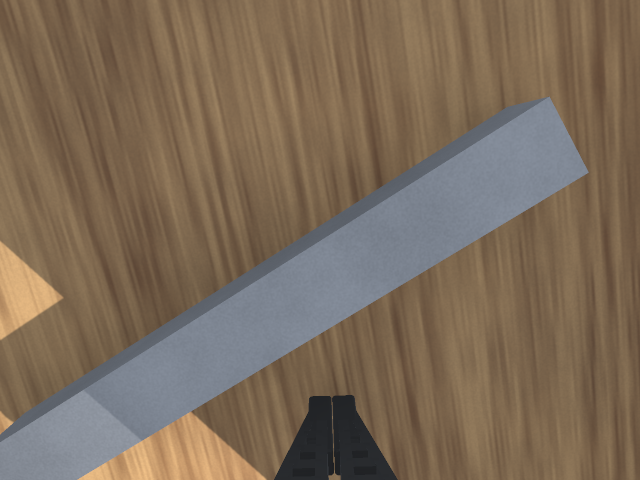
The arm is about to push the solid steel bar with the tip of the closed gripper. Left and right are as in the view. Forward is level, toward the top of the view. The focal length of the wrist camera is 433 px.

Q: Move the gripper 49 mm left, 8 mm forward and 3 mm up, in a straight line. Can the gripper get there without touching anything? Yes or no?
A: No
